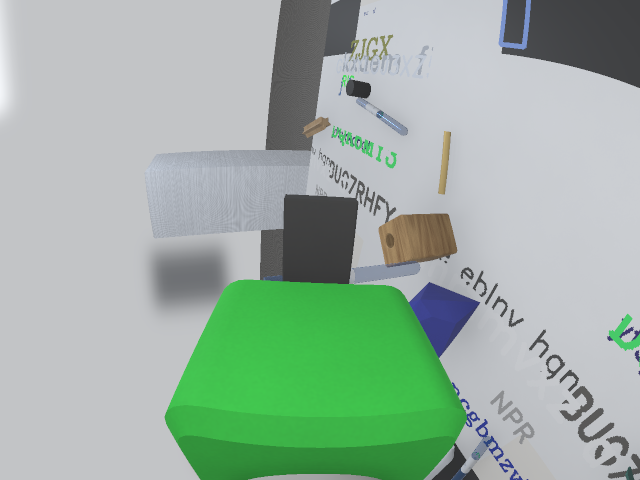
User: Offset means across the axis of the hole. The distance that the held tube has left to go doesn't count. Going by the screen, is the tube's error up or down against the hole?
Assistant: The error is down on the screen.
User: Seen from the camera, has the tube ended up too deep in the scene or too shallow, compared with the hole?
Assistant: Too shallow
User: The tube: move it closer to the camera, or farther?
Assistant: Farther
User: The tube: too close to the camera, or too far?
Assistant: Too close
